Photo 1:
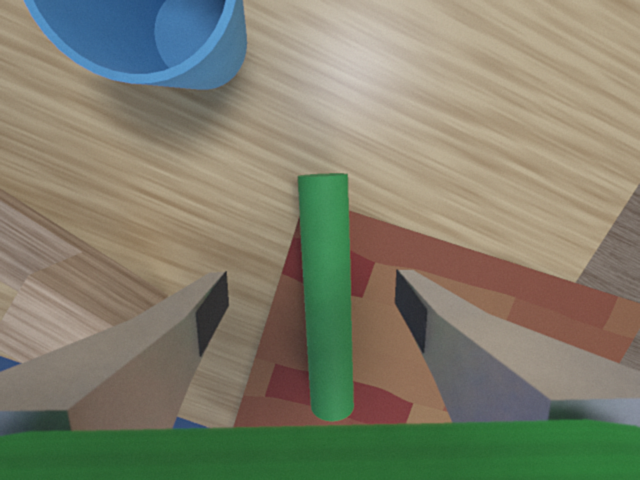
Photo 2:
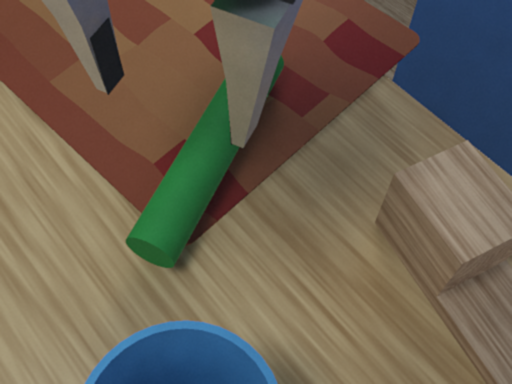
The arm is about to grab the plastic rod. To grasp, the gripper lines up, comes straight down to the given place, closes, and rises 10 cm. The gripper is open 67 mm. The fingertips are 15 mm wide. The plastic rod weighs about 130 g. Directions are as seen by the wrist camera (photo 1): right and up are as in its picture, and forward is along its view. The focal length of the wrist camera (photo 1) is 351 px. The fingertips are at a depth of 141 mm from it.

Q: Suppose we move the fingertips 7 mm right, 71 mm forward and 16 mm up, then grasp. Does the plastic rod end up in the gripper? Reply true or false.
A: false
